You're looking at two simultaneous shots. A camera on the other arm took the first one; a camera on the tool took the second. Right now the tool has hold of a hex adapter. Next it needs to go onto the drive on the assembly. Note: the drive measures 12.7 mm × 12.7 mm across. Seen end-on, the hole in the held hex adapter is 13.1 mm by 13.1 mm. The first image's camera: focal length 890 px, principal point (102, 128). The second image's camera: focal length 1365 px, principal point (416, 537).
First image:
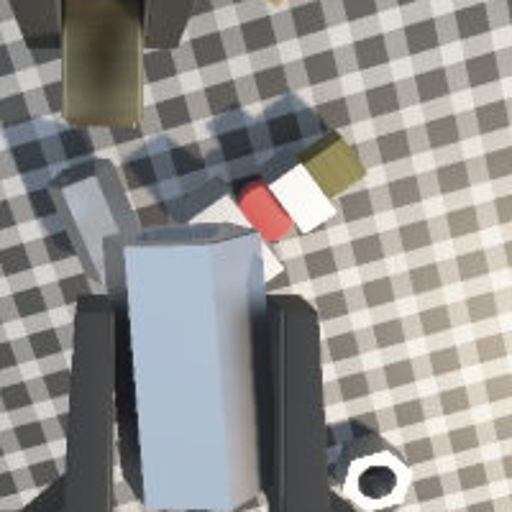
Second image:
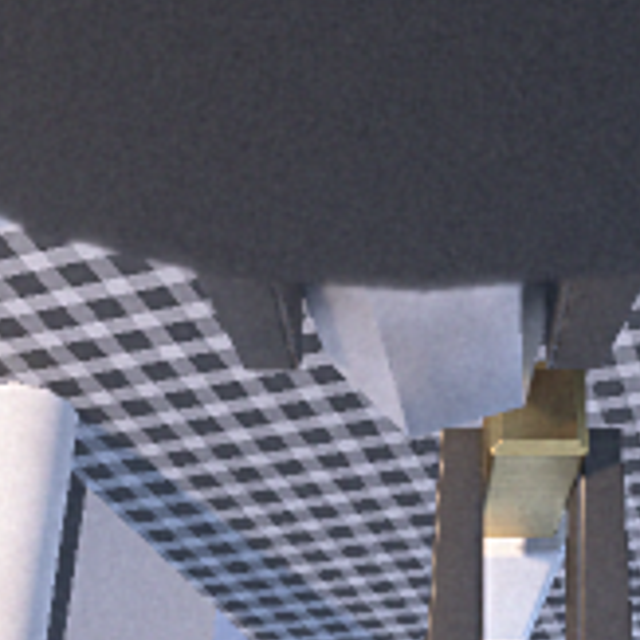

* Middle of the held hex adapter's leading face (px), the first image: (179, 233)
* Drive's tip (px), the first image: (102, 126)
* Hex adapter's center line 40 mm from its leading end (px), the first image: (198, 471)
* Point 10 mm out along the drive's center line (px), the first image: (102, 188)
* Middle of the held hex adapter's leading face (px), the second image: (440, 332)
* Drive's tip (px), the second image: (539, 403)
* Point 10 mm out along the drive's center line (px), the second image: (545, 375)
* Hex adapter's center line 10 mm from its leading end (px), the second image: (434, 296)
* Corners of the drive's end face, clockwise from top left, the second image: (497, 365), (579, 365), (581, 442), (498, 442)
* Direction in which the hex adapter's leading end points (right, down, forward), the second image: [0.09, 0.24, 0.97]
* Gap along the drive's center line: 17.7 mm
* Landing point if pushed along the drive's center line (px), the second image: (439, 385)
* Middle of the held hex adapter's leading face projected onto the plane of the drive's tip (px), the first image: (179, 126)
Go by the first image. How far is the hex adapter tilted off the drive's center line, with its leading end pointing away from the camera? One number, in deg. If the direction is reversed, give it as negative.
0
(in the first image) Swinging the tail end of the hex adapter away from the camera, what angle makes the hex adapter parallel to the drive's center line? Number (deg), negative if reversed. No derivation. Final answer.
0
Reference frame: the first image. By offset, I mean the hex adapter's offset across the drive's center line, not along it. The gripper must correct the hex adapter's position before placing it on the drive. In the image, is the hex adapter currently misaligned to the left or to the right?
To the right
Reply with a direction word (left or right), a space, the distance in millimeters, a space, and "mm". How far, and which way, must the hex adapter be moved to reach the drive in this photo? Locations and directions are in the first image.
left 12.7 mm
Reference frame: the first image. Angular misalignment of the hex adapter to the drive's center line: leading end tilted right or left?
Left
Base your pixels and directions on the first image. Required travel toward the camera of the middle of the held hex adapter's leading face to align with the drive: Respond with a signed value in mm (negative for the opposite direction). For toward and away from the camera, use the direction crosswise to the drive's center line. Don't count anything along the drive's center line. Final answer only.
3.0
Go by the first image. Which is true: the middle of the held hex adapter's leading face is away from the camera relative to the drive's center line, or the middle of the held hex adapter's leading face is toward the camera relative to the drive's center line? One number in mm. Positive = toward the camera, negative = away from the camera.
-3.0
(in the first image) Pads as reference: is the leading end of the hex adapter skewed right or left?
Left
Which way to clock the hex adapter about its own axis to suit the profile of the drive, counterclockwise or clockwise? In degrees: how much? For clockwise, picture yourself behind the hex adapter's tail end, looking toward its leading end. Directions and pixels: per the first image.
Clockwise, 15°
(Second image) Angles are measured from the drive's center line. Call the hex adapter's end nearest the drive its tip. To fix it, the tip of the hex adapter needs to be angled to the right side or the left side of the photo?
It needs to be angled to the left side.
